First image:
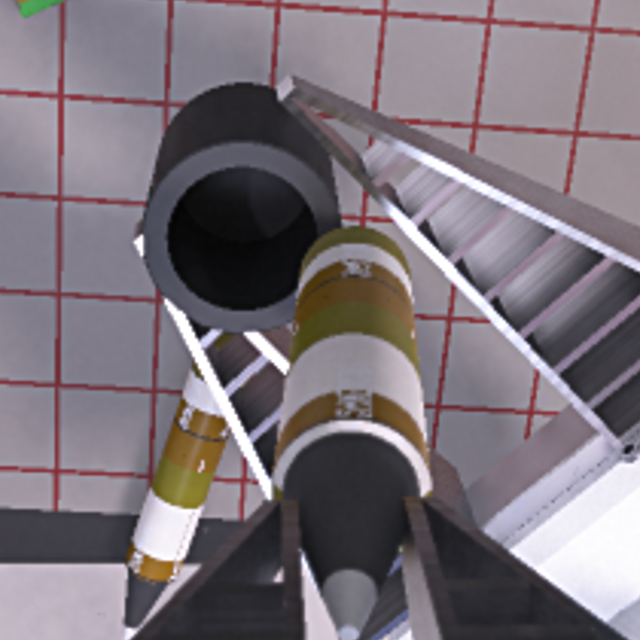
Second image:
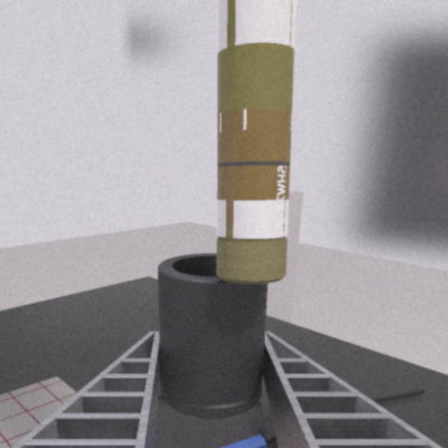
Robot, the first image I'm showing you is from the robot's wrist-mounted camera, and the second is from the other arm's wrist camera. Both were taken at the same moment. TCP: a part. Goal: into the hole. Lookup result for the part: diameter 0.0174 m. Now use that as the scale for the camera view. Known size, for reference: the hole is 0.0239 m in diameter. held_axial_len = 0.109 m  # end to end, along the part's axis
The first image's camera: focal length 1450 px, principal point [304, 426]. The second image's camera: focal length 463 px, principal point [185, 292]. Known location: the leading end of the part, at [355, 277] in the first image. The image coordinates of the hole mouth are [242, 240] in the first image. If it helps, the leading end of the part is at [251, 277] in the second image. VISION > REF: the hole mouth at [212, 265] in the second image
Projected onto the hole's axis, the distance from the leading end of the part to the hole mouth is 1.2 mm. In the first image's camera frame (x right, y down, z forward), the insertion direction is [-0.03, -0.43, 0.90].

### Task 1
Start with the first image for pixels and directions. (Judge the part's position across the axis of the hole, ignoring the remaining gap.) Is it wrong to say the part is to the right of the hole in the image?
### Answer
No
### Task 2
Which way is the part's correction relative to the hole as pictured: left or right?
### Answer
Left
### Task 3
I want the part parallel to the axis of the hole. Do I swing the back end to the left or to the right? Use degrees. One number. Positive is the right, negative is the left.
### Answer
+4
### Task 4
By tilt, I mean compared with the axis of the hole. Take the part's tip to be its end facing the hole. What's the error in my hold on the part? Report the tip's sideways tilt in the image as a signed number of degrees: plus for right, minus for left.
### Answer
4°
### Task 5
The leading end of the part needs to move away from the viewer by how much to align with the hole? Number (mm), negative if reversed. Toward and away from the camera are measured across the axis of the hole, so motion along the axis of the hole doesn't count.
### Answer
-7.2
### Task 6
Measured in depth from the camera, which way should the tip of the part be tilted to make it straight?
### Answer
Toward the camera
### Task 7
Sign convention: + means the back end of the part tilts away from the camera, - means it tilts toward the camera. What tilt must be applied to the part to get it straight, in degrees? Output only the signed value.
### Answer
+3
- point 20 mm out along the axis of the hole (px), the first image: [241, 284]
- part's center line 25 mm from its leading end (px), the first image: [354, 328]
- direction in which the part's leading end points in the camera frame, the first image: [0.04, -0.39, 0.92]
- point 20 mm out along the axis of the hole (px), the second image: [214, 195]
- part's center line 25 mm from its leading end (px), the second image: [253, 176]
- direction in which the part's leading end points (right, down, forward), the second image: [0.01, 0.97, 0.23]
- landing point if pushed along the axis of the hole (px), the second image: [250, 282]
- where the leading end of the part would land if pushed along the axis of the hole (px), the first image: [354, 275]
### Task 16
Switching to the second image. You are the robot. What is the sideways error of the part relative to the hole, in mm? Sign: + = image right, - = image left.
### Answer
+10.4 mm
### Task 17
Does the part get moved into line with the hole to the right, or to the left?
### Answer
left
